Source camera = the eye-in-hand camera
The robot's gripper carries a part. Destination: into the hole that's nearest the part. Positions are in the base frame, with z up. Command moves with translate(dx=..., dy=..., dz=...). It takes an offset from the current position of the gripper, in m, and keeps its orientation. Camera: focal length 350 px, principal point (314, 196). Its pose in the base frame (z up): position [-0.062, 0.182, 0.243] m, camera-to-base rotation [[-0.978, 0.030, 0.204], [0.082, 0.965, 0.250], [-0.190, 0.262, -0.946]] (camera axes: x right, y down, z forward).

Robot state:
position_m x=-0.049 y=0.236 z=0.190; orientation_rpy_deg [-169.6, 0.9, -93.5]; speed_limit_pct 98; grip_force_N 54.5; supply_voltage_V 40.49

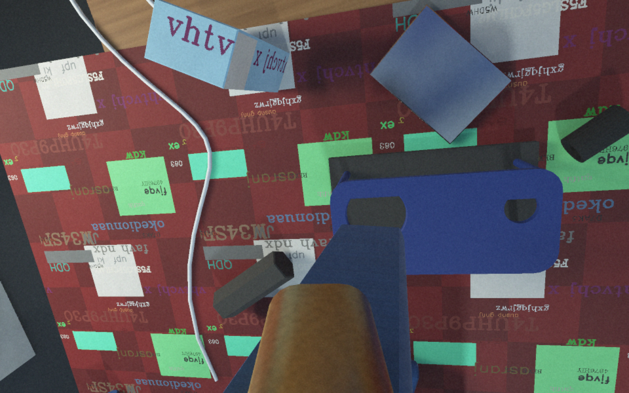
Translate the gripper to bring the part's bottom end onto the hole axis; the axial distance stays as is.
translate(dx=-0.002, dy=-0.001, dz=0.000)
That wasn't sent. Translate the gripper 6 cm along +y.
translate(dx=0.000, dy=0.060, dz=0.000)
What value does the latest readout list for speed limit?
98%
